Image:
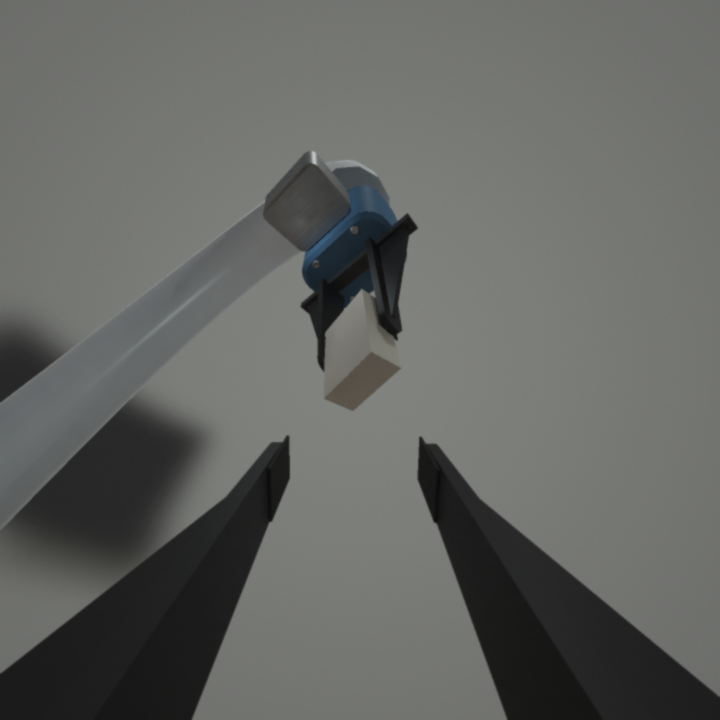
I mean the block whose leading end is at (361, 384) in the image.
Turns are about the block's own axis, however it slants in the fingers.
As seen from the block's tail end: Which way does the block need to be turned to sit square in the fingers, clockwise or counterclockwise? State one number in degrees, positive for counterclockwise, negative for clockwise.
11
